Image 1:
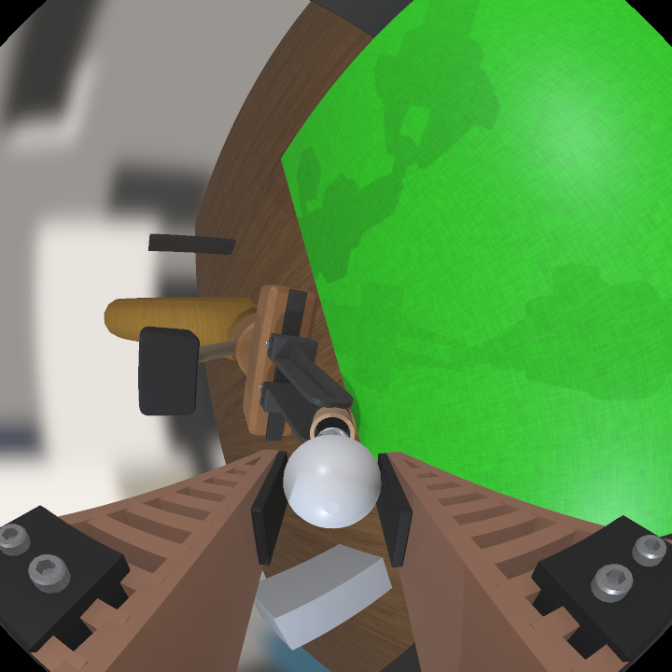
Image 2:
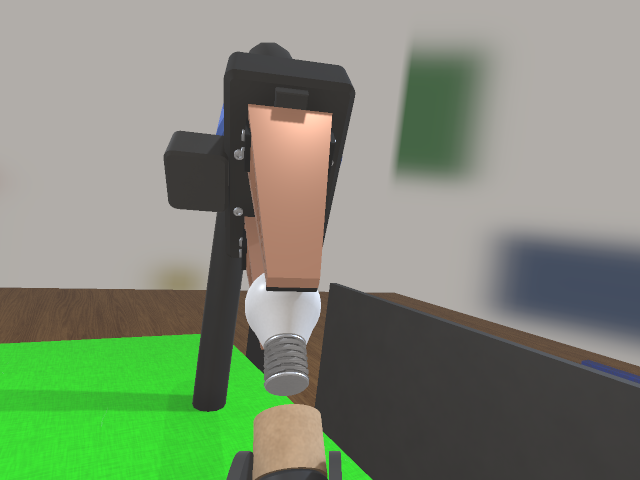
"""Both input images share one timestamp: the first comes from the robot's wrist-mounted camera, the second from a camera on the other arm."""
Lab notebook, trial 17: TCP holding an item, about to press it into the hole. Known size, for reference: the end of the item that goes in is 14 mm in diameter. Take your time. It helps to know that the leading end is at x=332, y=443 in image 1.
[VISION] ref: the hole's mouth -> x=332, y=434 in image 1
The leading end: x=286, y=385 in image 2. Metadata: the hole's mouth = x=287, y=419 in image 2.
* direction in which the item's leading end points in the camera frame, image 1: [0.00, 0.02, 1.00]
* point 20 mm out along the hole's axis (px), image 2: x=284, y=355
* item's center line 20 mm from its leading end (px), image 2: x=284, y=330
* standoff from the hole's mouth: 10 mm
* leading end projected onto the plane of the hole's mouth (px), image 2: x=288, y=420
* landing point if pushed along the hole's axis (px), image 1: x=332, y=434

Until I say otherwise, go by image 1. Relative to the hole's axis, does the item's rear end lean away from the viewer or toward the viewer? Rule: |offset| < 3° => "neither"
neither
